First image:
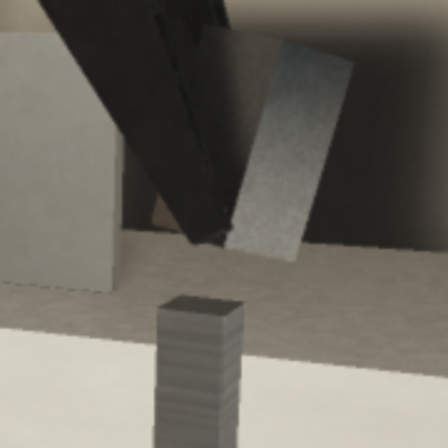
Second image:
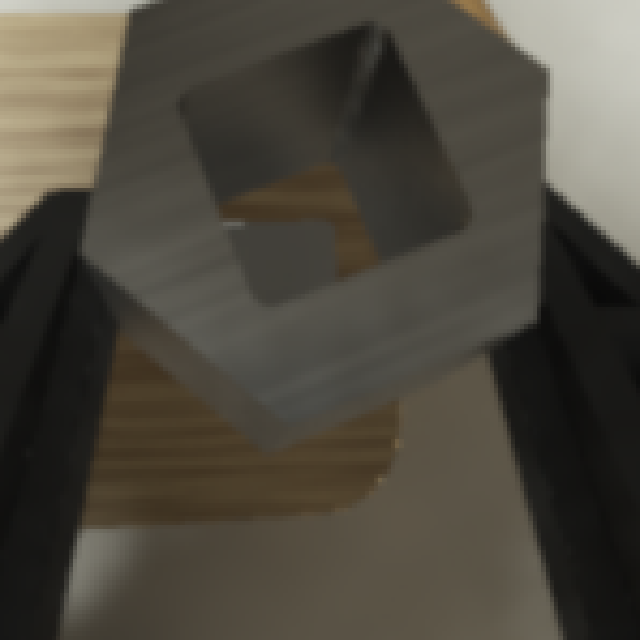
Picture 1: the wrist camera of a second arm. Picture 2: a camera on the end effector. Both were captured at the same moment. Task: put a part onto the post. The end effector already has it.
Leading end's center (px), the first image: (220, 237)
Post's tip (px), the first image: (201, 305)
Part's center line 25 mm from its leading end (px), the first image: (274, 47)
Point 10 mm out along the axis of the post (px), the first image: (204, 231)
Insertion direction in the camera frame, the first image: [-0.02, 0.98, 0.21]
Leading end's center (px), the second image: (292, 264)
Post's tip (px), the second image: (267, 295)
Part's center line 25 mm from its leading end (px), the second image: (323, 159)
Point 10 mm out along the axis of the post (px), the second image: (291, 304)
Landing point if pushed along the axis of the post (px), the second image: (269, 259)
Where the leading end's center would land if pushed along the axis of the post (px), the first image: (217, 307)
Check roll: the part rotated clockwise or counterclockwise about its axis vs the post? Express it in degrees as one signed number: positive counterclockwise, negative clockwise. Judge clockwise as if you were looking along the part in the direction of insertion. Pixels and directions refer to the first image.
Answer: 19.3
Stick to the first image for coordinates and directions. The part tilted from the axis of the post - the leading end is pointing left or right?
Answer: Left
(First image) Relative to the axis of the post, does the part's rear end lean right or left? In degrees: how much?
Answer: Right, 13.1°
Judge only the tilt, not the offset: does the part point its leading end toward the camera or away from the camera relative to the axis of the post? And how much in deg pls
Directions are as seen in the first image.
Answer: Toward, 2.0°
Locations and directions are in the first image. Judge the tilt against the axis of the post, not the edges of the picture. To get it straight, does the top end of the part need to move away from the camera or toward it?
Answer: Toward
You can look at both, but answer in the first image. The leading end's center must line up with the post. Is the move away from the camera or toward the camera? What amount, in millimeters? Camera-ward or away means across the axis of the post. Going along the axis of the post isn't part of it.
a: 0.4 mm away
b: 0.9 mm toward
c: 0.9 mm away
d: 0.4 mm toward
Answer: c
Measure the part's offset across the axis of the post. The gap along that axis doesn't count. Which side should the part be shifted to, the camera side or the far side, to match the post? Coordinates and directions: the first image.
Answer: The far side, 0.9 mm.
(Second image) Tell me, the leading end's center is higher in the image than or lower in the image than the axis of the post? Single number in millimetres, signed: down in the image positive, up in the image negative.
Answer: -2.3
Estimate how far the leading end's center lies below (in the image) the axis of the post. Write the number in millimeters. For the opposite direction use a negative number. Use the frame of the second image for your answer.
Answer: -2.3
